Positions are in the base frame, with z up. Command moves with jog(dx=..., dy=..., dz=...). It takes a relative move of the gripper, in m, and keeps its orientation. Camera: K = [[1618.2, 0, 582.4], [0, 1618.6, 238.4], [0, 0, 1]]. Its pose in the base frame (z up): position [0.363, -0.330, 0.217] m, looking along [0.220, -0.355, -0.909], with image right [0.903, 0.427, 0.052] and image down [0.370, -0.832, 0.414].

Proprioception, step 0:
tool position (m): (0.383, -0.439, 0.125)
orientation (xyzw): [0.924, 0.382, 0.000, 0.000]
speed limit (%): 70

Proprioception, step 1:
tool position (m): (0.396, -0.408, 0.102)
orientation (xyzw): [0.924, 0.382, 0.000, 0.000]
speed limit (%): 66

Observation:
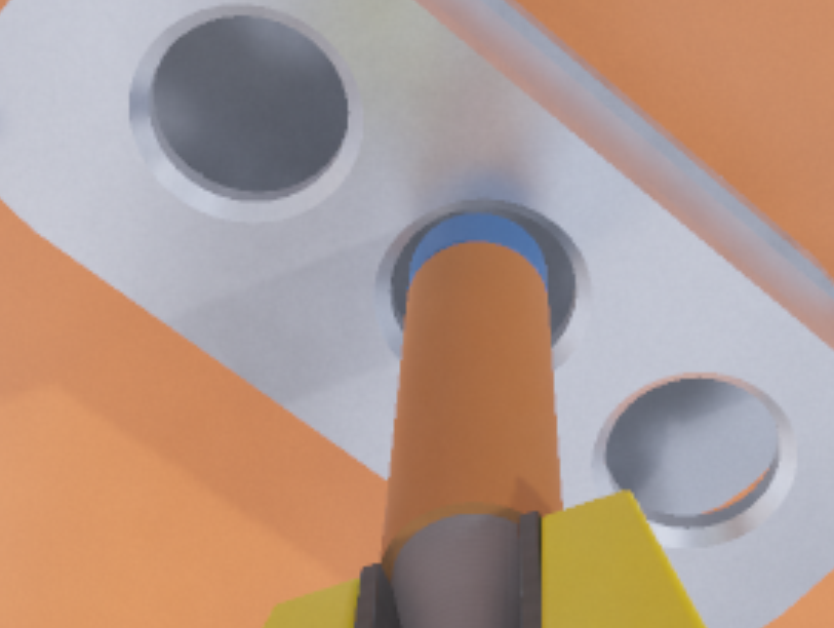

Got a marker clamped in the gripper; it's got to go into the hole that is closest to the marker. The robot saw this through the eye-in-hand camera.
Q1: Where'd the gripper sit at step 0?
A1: (0.383, -0.439, 0.125)

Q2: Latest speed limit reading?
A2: 66%

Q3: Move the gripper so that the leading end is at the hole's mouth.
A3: jog(dx=0.003, dy=-0.004, dz=-0.002)
